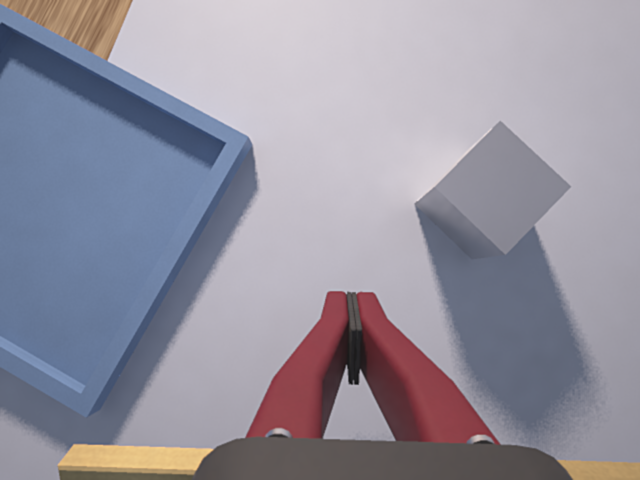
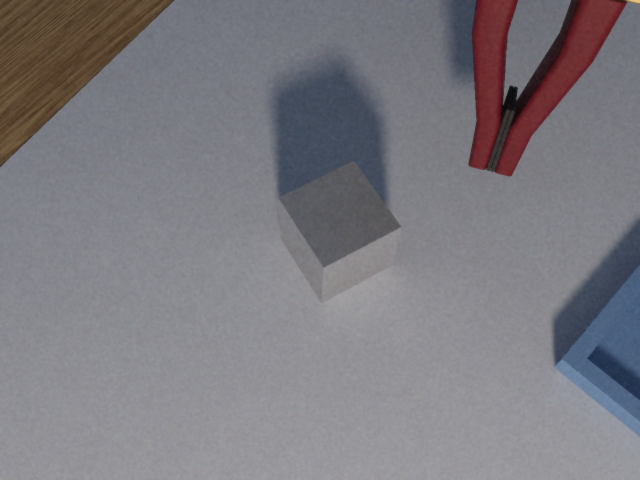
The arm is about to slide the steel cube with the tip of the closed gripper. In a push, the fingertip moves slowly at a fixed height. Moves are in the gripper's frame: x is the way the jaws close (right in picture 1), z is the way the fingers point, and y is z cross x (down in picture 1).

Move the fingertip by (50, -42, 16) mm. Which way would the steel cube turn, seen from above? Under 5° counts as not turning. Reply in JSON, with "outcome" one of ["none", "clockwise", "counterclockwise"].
{"outcome": "none"}
